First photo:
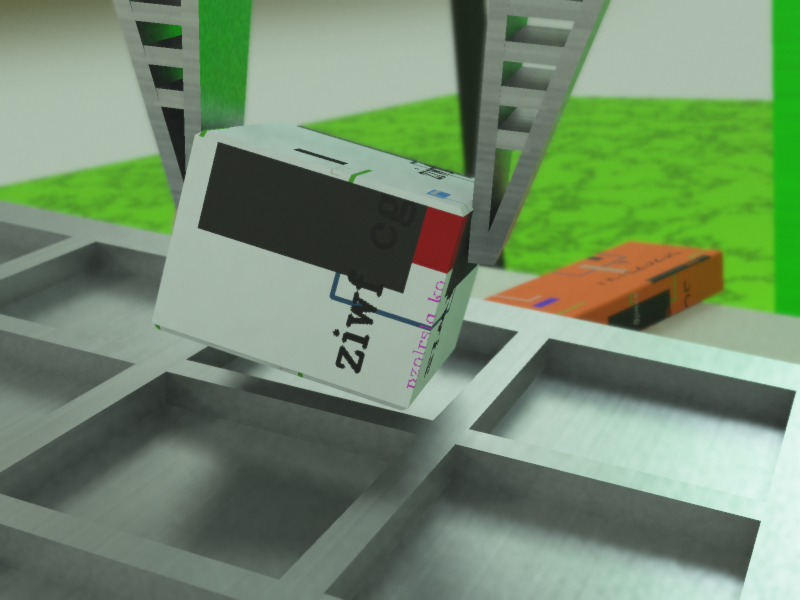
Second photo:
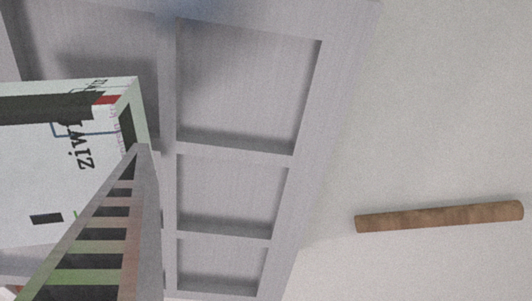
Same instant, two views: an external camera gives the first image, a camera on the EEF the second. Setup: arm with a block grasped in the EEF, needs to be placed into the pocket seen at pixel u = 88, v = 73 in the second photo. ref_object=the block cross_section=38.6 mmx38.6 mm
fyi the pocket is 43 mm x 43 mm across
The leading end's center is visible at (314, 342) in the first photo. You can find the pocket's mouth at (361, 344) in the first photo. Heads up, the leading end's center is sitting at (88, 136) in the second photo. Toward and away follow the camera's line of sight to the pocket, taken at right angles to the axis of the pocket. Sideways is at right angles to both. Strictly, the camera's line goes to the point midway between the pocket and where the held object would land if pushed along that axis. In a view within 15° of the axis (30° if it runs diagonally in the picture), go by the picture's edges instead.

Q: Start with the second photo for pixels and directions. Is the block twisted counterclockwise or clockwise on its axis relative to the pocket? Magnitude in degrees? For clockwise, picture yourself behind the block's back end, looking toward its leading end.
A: Counterclockwise, 9°
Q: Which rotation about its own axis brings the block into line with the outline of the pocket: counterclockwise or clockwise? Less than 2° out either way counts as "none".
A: Clockwise
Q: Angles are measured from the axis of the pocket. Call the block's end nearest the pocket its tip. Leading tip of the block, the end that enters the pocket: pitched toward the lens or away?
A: Away
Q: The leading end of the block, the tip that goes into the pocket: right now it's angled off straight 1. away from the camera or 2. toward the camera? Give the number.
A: 1
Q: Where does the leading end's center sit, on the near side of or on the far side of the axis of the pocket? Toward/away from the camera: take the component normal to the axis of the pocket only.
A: Far side
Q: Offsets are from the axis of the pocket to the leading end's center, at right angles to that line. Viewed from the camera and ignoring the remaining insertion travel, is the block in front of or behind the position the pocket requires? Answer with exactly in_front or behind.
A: behind
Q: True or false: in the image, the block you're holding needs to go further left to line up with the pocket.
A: True
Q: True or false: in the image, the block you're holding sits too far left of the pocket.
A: False
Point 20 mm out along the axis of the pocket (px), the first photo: (369, 232)
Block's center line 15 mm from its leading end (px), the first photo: (338, 250)
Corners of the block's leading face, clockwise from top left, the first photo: (158, 329), (244, 286), (447, 352), (401, 410)
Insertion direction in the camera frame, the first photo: [-0.07, 0.94, 0.34]
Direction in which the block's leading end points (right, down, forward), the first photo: [-0.26, 0.94, 0.23]
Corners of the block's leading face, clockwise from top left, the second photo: (6, 84), (135, 78), (155, 178), (46, 188)
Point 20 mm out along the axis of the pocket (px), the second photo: (53, 102)
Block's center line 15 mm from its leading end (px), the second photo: (71, 157)
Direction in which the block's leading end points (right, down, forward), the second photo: [-0.16, -0.44, 0.88]
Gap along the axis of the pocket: 7.1 mm
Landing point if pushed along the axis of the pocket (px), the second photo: (97, 125)
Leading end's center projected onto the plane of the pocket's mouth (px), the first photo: (312, 384)
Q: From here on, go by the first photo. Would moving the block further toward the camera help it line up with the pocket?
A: No
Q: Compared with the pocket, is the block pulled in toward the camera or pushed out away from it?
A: Pulled in
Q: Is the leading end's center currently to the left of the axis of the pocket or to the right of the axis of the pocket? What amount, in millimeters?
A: Left, 7.7 mm
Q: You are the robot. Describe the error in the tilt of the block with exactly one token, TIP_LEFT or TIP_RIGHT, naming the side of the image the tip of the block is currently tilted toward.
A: TIP_LEFT
